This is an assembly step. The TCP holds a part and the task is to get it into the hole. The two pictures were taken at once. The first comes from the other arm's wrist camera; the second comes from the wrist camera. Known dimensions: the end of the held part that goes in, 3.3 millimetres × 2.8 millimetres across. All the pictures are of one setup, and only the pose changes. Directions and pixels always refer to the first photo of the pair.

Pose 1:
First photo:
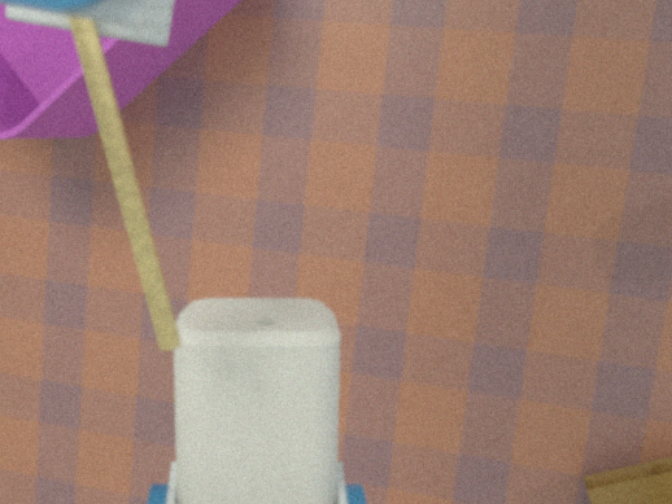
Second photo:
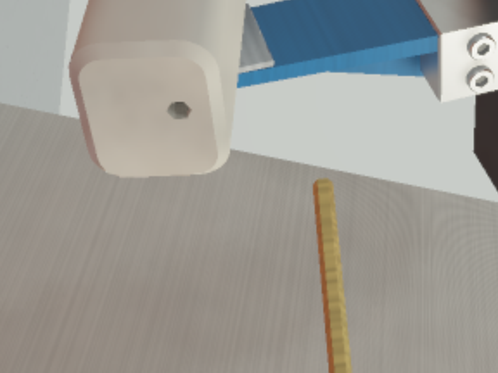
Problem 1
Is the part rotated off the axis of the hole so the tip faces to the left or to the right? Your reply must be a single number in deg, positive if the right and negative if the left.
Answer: +12.6

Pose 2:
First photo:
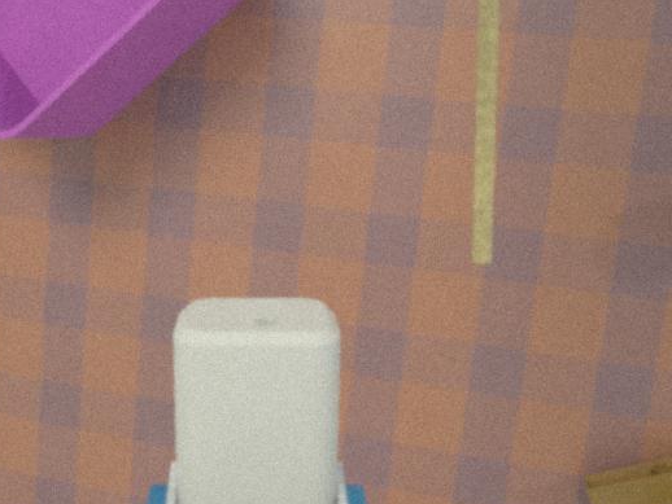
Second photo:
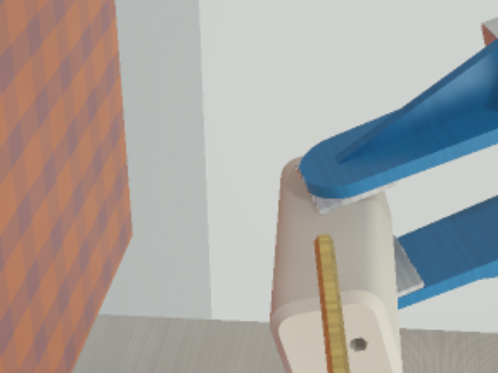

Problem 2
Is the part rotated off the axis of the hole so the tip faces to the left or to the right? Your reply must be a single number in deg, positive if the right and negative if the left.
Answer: +2.3

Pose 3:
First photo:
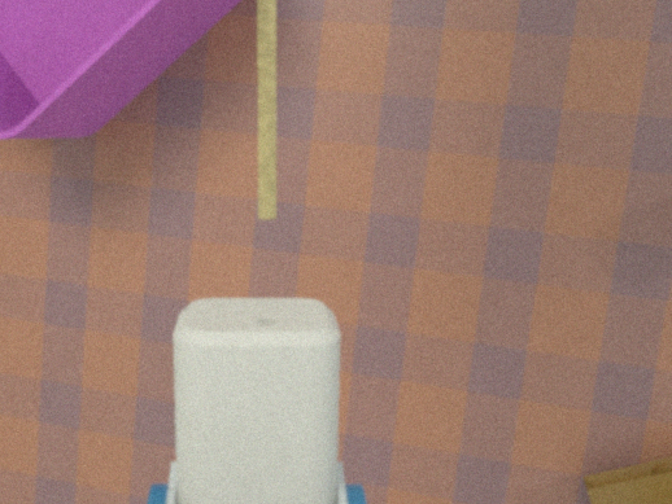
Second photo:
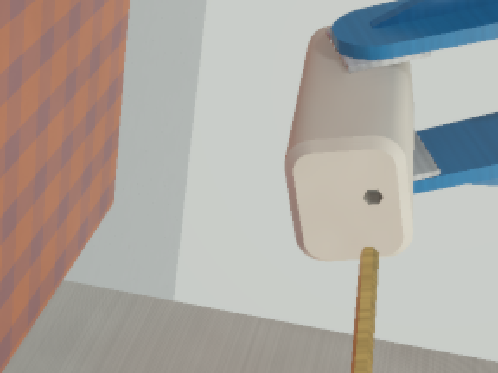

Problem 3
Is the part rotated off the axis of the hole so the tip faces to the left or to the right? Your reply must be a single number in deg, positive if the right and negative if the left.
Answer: +0.1

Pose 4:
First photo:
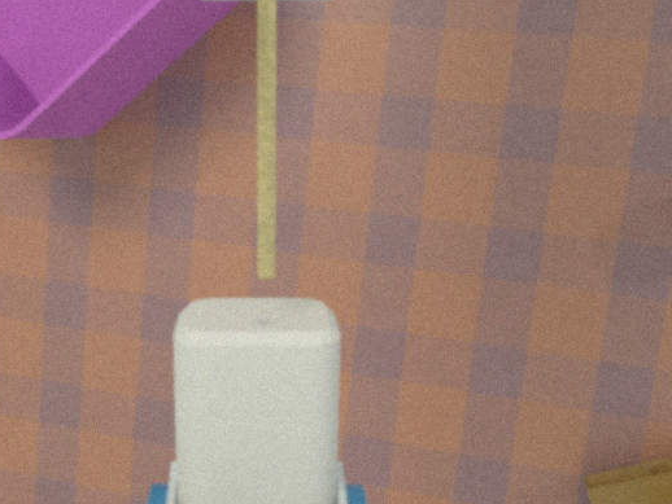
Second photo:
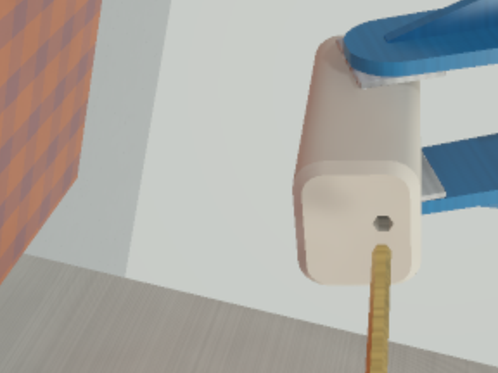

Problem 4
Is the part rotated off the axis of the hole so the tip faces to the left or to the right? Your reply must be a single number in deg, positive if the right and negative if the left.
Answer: 0.0

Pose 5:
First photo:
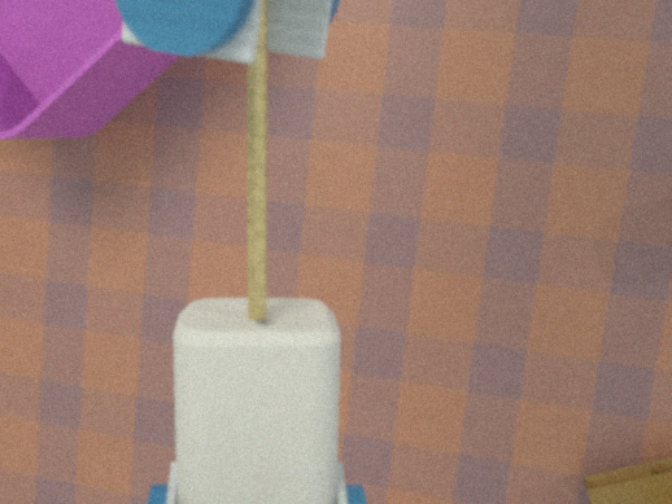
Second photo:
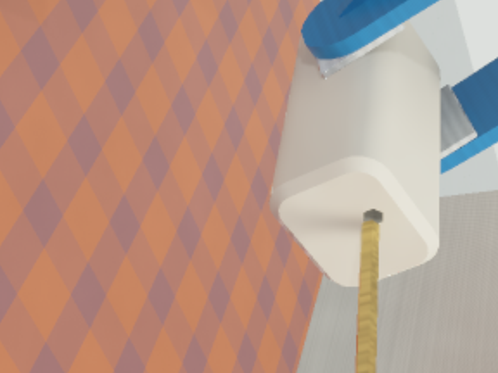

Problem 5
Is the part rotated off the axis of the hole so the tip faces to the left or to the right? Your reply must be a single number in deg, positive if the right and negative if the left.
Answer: +0.1

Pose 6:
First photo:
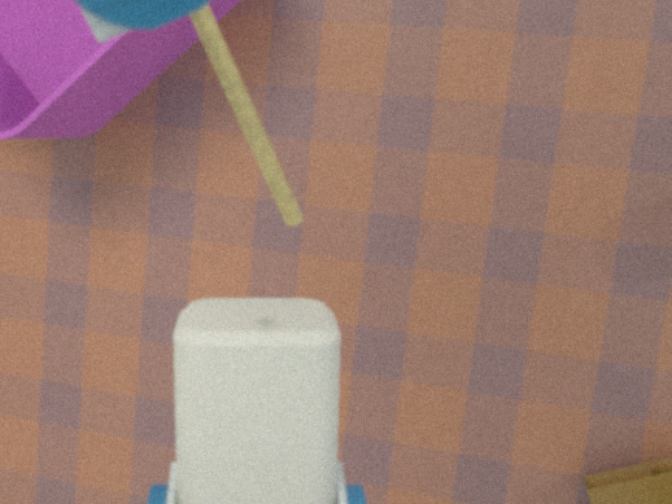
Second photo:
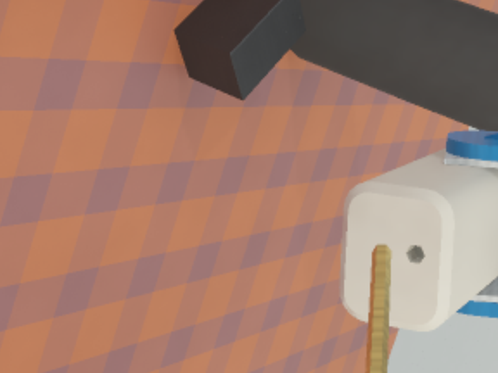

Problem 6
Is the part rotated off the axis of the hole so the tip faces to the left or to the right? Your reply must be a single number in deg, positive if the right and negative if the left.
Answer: +21.4
